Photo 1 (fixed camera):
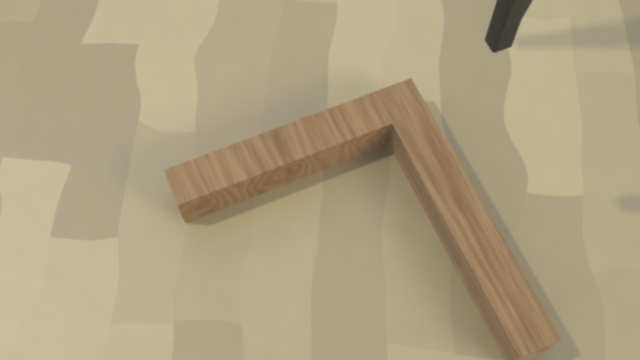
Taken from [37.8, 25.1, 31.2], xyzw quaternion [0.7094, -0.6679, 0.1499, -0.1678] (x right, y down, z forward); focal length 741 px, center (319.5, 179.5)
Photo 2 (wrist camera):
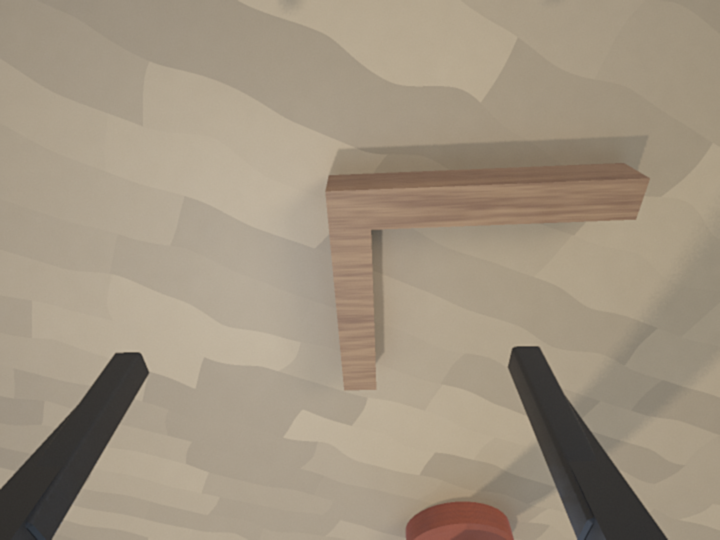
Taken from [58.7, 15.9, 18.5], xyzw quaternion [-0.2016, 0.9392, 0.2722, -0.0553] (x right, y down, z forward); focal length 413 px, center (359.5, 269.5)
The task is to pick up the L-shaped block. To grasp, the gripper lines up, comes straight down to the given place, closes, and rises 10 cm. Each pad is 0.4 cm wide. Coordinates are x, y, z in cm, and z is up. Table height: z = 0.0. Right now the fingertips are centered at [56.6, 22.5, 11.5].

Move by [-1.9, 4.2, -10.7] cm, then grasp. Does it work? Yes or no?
Yes

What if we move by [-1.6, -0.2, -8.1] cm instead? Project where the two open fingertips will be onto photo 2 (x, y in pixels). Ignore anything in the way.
[276, 227] and [484, 222]
